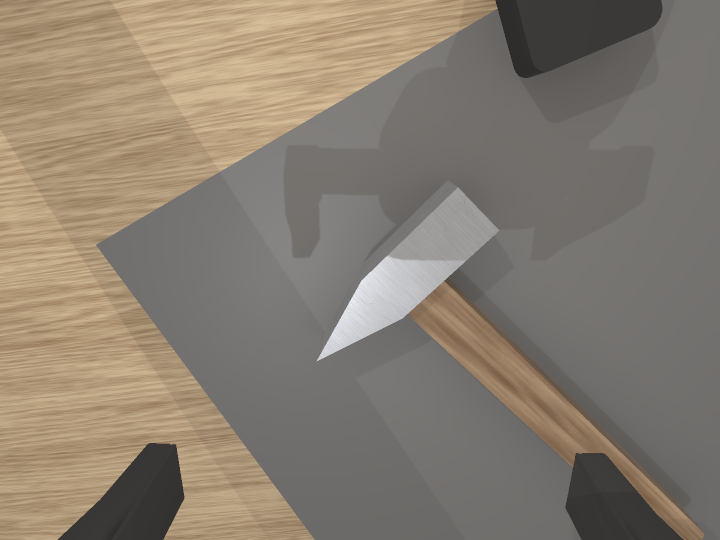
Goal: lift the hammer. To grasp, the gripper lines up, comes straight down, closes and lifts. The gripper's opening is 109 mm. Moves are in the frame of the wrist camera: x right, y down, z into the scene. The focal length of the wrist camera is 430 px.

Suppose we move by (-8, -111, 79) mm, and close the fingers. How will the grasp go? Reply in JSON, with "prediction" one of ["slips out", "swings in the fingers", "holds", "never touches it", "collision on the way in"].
{"prediction": "never touches it"}

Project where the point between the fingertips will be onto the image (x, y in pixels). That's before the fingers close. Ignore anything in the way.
(351, 156)

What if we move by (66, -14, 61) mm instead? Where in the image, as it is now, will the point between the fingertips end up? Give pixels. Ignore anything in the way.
(526, 374)

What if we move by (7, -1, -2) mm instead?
(397, 477)
